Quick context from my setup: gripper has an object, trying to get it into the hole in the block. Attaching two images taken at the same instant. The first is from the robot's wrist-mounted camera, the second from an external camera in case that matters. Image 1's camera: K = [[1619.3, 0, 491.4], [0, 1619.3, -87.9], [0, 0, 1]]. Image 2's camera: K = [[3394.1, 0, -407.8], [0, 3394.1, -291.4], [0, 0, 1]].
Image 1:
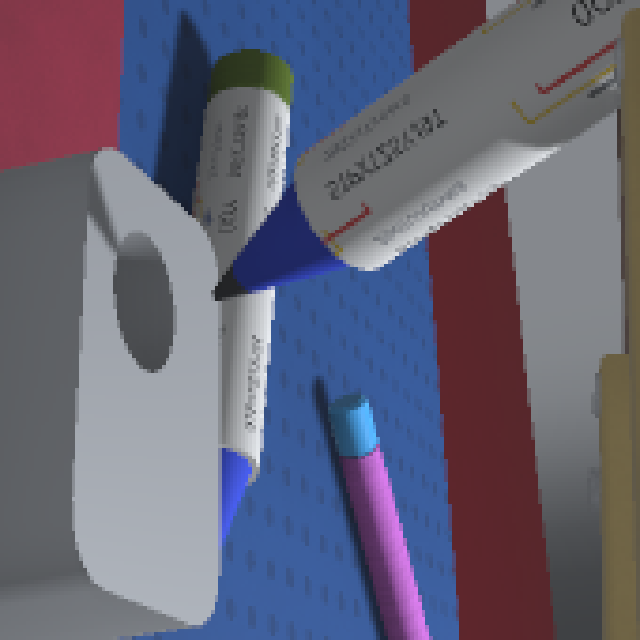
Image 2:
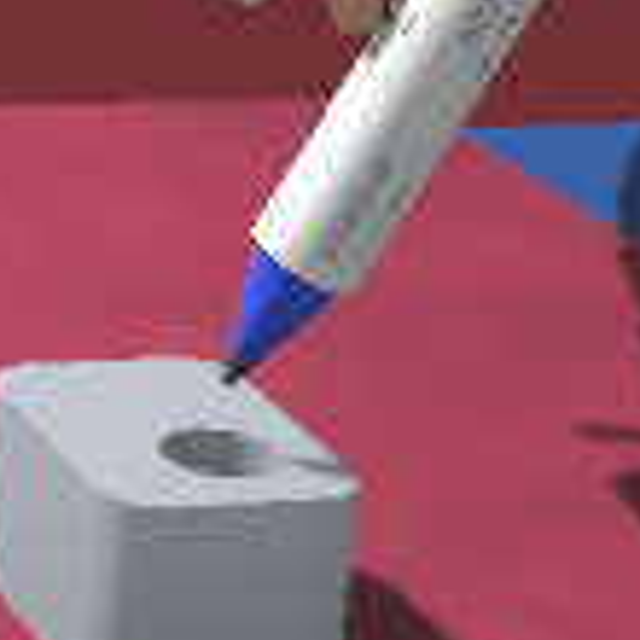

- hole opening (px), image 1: (145, 300)
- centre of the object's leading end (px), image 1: (216, 295)
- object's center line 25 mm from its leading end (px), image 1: (348, 204)
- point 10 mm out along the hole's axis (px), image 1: (212, 287)
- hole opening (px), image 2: (220, 452)
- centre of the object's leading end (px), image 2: (226, 383)
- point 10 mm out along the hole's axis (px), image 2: (226, 393)
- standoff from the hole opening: 10.9 mm
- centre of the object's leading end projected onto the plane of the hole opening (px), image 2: (220, 448)
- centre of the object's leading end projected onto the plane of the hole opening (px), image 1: (142, 310)
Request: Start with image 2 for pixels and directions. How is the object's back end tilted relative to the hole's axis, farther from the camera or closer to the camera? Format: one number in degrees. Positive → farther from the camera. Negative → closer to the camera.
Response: 0
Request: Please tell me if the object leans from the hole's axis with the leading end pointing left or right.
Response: left
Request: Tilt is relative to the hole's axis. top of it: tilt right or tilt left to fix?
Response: left
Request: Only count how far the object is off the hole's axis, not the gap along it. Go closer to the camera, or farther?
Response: Closer.
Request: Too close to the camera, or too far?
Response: Too far.
